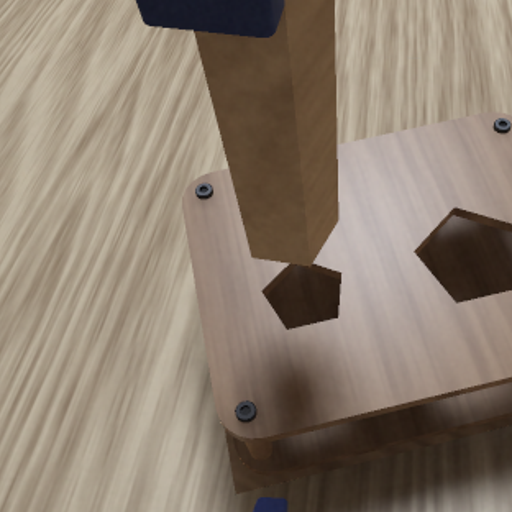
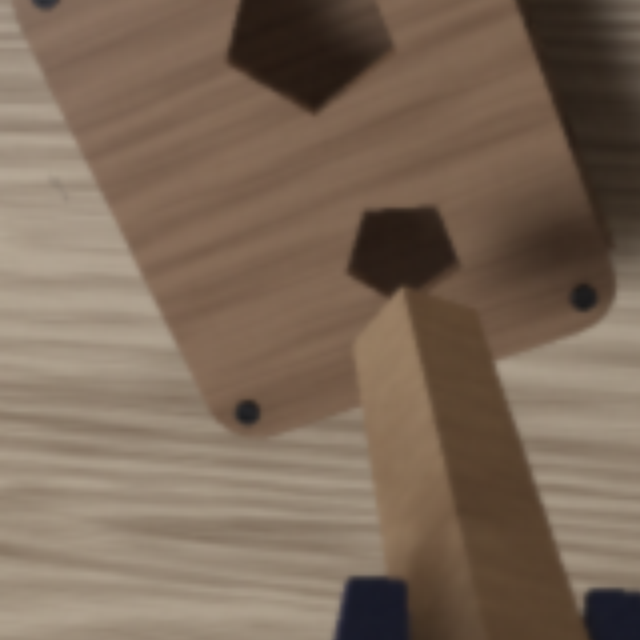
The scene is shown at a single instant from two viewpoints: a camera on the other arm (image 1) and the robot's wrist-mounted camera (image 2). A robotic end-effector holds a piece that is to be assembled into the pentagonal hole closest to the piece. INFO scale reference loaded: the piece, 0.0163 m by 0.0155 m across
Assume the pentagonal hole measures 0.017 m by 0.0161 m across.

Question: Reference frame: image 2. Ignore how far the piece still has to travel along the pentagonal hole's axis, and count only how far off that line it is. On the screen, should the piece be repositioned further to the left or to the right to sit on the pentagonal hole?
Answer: It should be repositioned further to the left.
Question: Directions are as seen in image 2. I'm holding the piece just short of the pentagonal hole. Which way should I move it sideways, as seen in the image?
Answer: Left.
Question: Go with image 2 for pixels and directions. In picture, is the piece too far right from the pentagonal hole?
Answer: Yes
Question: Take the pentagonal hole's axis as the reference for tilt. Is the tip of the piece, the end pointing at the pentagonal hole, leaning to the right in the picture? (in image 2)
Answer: No
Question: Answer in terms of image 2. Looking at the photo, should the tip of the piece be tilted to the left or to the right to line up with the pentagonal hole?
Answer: To the right.
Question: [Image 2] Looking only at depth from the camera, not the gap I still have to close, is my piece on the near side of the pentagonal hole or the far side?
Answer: It's on the far side.
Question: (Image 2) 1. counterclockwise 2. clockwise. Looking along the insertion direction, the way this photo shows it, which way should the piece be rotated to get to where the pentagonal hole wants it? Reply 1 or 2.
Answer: 1
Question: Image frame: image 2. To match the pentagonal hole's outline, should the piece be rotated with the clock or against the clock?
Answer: against
